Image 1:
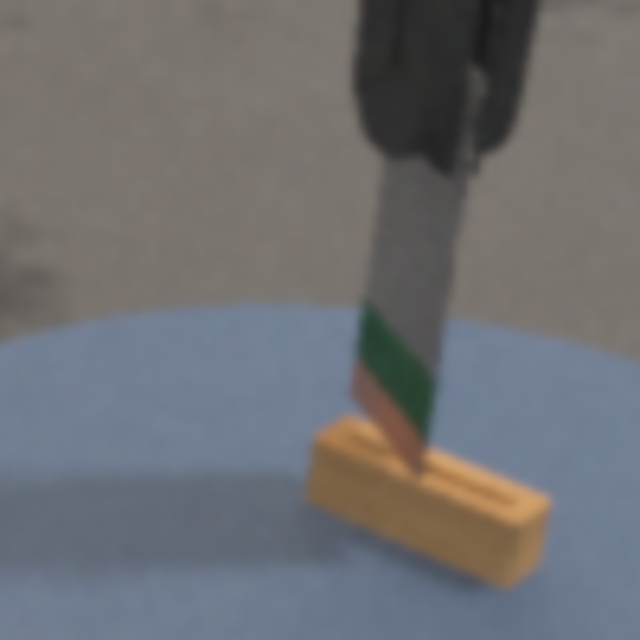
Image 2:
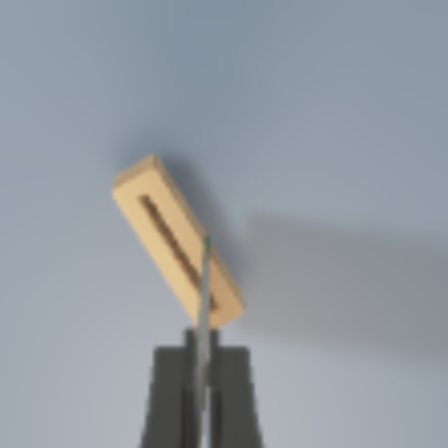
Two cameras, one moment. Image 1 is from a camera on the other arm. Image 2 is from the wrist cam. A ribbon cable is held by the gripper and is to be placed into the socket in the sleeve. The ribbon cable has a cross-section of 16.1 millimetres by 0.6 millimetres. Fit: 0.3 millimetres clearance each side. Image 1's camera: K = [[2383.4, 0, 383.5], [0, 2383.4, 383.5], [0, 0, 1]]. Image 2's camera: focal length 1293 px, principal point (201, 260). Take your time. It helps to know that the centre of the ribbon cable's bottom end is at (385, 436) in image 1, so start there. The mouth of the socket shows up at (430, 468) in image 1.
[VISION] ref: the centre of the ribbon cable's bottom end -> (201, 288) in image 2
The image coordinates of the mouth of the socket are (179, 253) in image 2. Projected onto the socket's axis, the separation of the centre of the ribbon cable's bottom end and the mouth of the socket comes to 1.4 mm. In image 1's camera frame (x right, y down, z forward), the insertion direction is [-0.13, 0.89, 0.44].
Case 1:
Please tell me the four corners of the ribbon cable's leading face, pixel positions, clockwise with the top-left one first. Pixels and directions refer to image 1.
(349, 395), (355, 395), (422, 480), (416, 480)
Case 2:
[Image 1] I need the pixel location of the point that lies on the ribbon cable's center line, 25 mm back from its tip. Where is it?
(423, 175)
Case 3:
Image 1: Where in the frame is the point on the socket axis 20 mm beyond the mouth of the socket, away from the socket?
(463, 261)
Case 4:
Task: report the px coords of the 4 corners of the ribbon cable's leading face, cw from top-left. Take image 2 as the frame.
(204, 226), (209, 226), (199, 349), (194, 349)
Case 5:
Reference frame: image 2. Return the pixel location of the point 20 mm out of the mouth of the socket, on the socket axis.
(176, 314)
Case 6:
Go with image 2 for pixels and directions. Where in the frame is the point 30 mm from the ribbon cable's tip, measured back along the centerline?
(201, 394)
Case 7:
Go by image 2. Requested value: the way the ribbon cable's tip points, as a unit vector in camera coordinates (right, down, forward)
[0.00, -0.33, 0.95]
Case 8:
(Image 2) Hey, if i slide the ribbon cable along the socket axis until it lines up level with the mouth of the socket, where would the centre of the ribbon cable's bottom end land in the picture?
(201, 284)
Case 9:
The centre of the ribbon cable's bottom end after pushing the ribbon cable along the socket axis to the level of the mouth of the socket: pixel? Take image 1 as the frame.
(383, 449)
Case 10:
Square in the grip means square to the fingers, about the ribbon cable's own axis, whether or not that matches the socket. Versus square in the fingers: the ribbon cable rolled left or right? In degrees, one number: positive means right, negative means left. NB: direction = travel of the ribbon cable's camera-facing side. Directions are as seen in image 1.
-4
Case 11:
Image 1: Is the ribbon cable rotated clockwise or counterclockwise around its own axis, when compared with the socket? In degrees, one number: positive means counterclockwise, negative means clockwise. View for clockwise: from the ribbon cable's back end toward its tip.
-35
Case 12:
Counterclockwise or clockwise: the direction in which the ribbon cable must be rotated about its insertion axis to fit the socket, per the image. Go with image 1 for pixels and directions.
counterclockwise
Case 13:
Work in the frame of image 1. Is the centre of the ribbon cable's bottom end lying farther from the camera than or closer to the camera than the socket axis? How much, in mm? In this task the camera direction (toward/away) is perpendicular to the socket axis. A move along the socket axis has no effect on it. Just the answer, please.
farther, 2 mm
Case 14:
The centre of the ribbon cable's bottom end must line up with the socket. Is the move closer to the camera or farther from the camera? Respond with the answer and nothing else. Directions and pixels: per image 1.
closer
